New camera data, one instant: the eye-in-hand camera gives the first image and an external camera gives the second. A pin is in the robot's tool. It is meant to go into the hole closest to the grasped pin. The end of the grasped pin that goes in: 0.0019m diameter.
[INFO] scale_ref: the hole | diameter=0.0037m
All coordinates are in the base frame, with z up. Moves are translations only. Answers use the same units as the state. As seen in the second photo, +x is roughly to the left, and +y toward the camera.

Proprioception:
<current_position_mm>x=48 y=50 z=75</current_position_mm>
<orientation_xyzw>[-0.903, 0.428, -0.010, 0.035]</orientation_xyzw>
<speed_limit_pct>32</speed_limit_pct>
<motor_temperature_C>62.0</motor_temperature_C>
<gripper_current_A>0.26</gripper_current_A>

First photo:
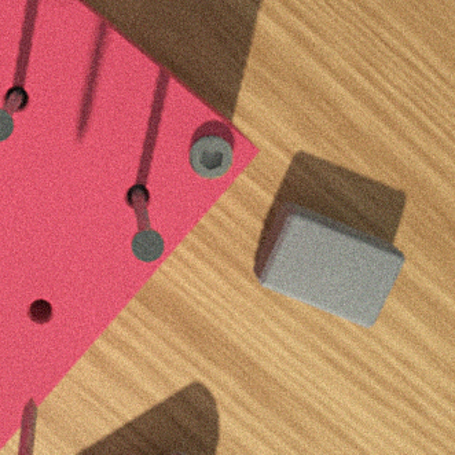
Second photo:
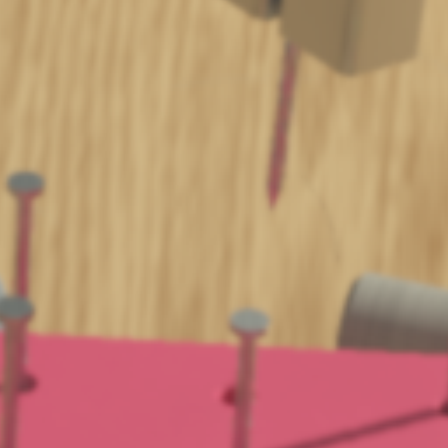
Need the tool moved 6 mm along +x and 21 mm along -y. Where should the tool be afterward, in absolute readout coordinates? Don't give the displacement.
x=54 y=29 z=75

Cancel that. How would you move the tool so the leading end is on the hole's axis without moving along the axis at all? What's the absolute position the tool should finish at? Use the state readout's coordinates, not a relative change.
x=50 y=52 z=75

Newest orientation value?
[-0.903, 0.428, -0.010, 0.035]
